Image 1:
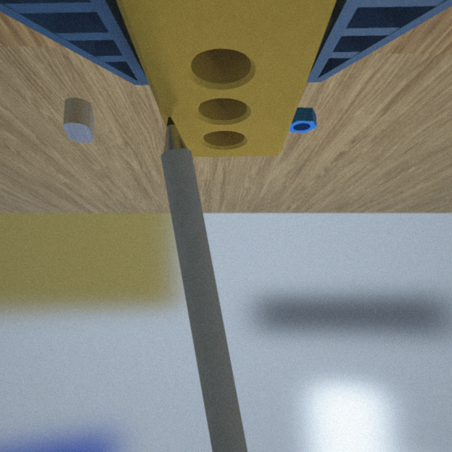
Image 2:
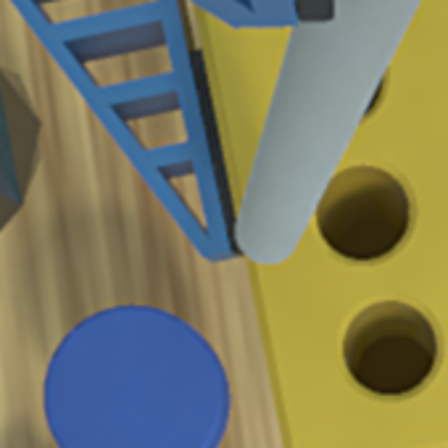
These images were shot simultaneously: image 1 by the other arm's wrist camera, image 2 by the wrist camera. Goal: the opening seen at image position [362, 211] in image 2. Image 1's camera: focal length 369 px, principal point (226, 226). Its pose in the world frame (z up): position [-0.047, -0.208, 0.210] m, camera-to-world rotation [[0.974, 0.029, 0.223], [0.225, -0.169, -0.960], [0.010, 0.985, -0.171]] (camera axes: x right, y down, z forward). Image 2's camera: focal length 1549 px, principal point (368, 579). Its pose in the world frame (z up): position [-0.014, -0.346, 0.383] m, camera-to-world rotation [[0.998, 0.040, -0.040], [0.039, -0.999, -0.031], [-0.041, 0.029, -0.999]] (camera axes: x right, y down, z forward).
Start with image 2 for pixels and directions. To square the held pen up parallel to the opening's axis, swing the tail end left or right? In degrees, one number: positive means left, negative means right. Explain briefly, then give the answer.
Leading end at (261, 247)
50 mm back along its center line: (294, 162)
If it were straight, that would be at (211, 162)
The difference has a component of 82.3 px right
At about 9.02 px/mm, that's 82.3 / 9.02 = 9.1 mm
Its tail end leans asin(9.1 / 50) = 10° that way, so its leading end points left
So: 10

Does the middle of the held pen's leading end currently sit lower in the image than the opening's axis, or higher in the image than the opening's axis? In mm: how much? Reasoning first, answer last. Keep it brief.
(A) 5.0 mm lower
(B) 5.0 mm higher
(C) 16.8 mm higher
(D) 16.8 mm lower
Leading end at (261, 247), opening at (362, 211)
Gap along the axis ≈ 0.2 mm
Pushed straight in, it lands at (261, 247)
Its miss has a component of 35.3 px down in the image
Scale that way ≈ 7.06 px/mm
Offset = 35.3 / 7.06 = 5.0 mm
So: A

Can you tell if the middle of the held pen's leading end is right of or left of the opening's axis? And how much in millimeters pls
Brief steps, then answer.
Leading end at (261, 247), opening at (362, 211)
Gap along the axis ≈ 0.2 mm
Pushed straight in, it lands at (261, 247)
Its miss has a component of 101.1 px left
Scale that way ≈ 7.0 px/mm
Offset = 101.1 / 7.0 = 14.4 mm
So: 14.4 mm left
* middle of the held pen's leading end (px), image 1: (169, 117)
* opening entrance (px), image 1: (222, 112)
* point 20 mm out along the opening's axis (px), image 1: (223, 182)
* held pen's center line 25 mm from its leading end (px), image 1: (184, 202)
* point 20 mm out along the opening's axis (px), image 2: (355, 179)
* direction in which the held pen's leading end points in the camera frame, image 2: [-0.14, -0.02, 0.99]
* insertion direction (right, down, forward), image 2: [0.04, -0.03, 1.00]
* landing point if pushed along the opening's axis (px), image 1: (169, 116)

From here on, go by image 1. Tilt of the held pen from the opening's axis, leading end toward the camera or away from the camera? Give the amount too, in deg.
1° toward

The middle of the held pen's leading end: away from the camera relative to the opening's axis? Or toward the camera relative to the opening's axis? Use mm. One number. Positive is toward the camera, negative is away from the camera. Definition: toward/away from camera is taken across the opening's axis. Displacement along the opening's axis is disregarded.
-3.5
